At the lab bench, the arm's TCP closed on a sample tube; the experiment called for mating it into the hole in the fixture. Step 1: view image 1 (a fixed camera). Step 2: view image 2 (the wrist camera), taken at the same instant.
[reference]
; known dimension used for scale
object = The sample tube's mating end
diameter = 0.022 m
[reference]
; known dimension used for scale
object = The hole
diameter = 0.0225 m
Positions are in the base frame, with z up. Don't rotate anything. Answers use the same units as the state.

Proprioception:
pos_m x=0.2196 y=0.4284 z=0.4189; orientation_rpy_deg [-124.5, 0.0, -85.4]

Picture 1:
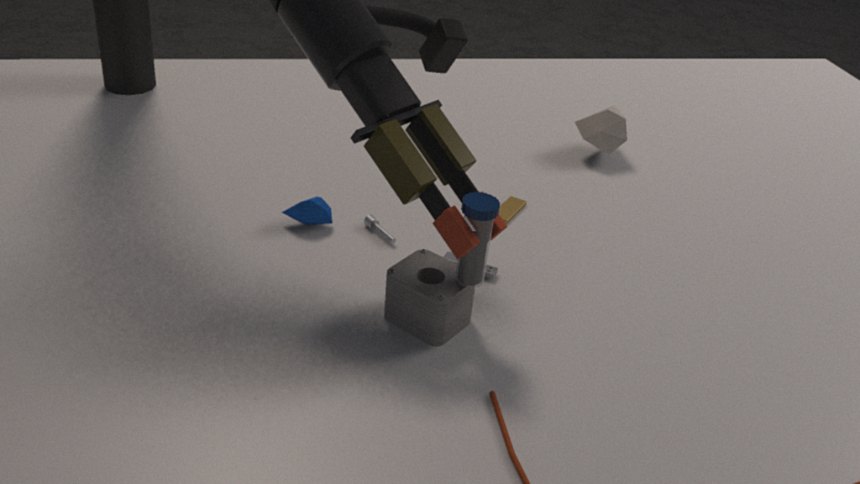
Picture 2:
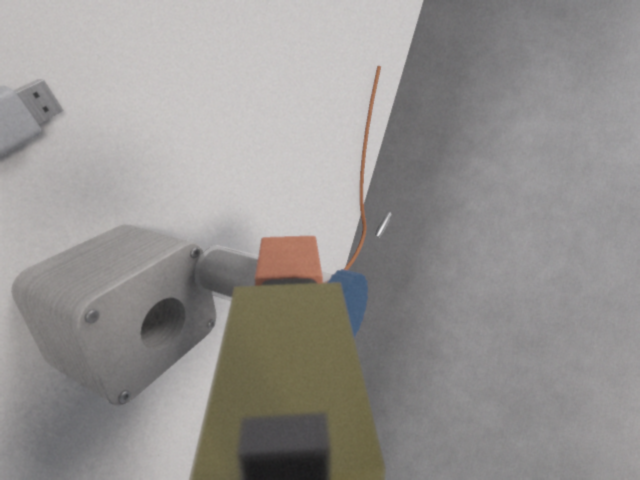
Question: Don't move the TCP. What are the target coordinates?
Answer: x=0.2196 y=0.4284 z=0.4189
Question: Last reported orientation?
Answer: [-124.5, 0.0, -85.4]
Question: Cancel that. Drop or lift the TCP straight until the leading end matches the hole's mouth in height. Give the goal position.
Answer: x=0.2196 y=0.4284 z=0.4156
